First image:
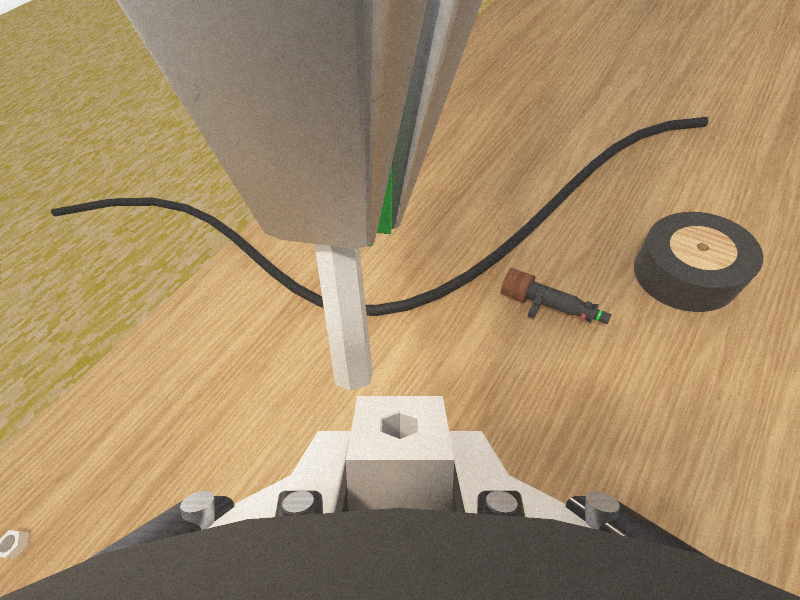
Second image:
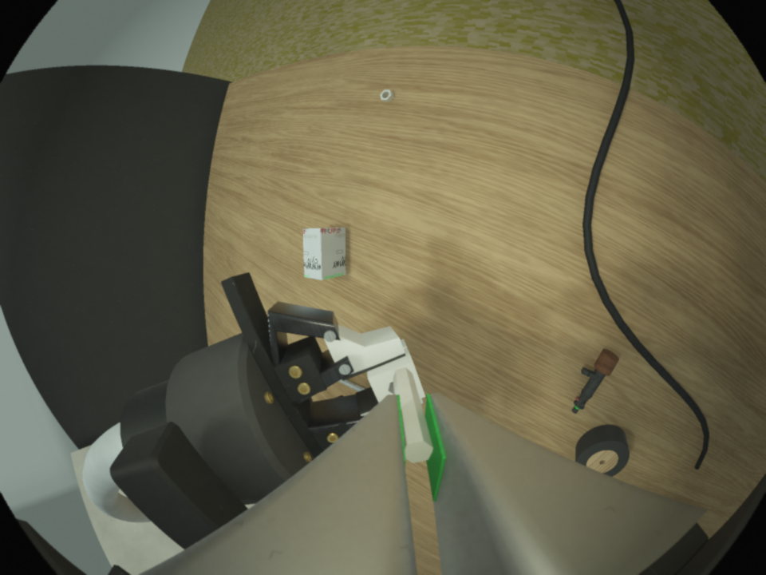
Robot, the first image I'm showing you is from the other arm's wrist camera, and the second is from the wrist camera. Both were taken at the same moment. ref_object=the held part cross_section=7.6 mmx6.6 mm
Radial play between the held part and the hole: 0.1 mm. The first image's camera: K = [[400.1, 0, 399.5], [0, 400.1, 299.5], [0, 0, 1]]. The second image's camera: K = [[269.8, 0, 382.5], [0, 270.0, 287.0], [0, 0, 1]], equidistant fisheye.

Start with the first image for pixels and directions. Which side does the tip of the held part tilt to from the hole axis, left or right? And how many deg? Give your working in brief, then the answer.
Tip at (354, 379)
20 mm back along its center line: (341, 280)
If it were straight, that would be at (350, 278)
The difference has a component of 8.0 px left
At about 5.79 px/mm, that's 8.0 / 5.79 = 1.4 mm
Its back end leans asin(1.4 / 20) = 4° that way, so its tip points right
So: 4° right
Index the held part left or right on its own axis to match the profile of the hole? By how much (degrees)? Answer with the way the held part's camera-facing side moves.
6° right
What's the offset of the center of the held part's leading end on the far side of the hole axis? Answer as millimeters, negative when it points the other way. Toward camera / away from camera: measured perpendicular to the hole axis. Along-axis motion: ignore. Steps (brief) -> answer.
The first image: tip at (354, 379), hole at (400, 424)
The second image: tip at (402, 376), hole at (397, 388)
Let g be the gap along the axis, d the offset away from the first image's camera, and s the offset to the right in the first image
s ≈ -8.4 mm
In the first image it looks 8.2 mm out along the axis: 0.8 g + 0.6 d + 0.04 s = 8.2
In the second image it looks 2.9 mm across the axis (right is positive): 0.98 d + 0.19 s = 2.9
Solving: g = 7.2 mm, d = 4.6 mm
So: 4.6
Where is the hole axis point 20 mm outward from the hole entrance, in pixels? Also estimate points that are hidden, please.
(400, 325)
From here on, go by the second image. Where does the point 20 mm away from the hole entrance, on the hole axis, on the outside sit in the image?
(404, 417)
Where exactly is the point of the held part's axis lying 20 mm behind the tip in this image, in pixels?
(408, 403)
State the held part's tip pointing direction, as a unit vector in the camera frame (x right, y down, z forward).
[-0.02, -0.12, 0.99]
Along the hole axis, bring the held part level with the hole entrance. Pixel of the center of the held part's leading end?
(400, 367)
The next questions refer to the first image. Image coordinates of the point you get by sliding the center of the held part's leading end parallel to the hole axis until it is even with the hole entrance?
(355, 411)
